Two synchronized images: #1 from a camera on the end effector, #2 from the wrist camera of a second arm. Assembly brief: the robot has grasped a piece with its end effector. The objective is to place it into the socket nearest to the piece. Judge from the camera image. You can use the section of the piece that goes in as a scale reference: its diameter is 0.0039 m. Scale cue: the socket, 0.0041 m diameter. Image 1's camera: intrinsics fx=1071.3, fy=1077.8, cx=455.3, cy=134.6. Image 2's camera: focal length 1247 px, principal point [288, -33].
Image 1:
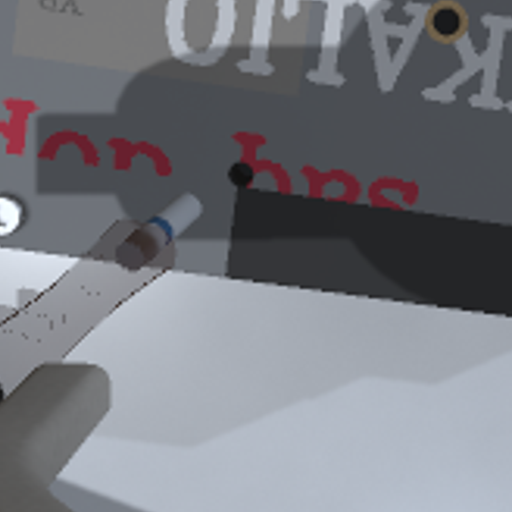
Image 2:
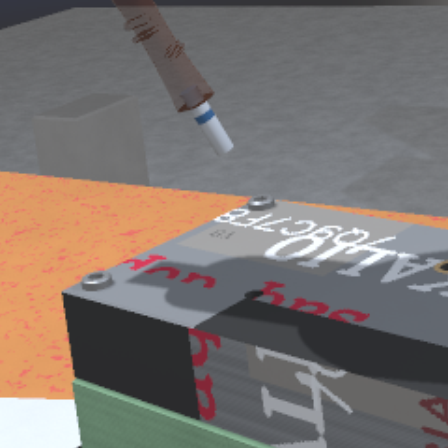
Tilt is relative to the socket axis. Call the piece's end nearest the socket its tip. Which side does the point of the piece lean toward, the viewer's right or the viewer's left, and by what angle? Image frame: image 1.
The viewer's right, 18°
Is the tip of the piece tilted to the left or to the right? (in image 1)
The tip is tilted to the right.
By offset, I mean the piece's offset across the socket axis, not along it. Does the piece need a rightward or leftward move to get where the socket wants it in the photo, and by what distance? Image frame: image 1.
Rightward, 2.6 mm
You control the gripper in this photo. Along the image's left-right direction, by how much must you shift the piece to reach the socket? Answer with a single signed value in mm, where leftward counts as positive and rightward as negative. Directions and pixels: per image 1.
-2.6 mm
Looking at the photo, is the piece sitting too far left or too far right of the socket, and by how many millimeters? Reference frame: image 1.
Too far left, 2.6 mm
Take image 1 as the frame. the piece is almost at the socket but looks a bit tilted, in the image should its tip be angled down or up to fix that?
its tip should be angled down.
